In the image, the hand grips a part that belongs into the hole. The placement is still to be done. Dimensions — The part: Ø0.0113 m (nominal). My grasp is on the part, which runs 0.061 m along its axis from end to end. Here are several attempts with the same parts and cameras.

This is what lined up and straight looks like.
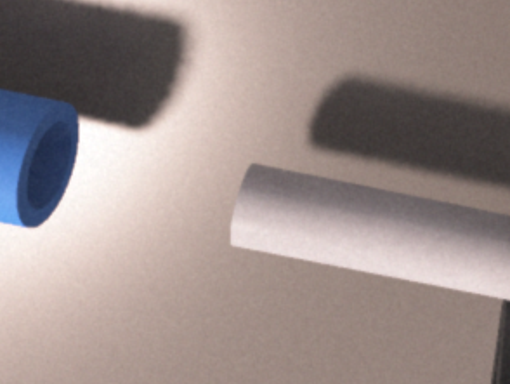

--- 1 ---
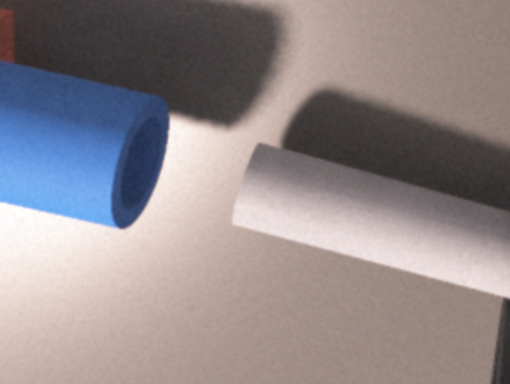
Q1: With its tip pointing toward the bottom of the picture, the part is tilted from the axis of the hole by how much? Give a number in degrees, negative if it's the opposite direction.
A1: -3
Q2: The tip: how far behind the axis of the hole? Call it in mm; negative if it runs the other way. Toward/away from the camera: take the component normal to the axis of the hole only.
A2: 6
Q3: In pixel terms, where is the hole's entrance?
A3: [142, 162]
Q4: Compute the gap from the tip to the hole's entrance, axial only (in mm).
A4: 12

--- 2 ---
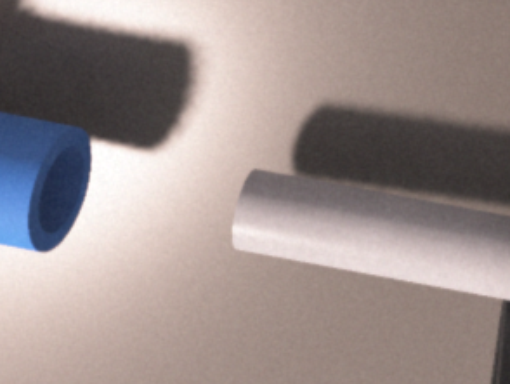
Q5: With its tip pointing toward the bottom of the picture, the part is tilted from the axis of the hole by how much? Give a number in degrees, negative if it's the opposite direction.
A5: 0
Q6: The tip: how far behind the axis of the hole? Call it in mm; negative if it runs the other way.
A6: 3
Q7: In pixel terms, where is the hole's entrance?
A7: [62, 189]
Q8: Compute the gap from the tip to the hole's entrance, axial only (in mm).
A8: 24
